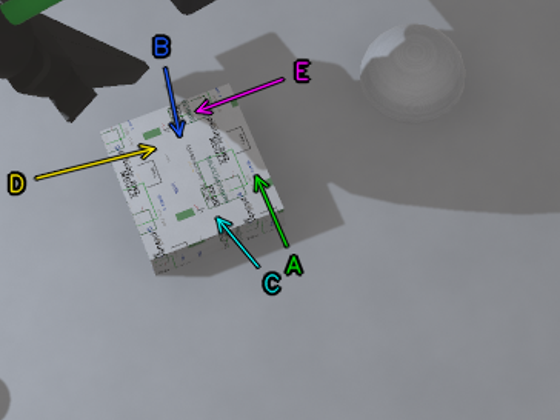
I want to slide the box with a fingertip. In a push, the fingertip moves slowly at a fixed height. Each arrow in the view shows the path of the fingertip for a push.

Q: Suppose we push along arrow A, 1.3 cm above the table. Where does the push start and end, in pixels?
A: From (286, 246) to (256, 177)

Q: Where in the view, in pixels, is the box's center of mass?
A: (192, 178)

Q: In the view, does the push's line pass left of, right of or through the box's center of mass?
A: Right of it

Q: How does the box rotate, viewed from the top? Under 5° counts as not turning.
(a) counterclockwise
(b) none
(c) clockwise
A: a
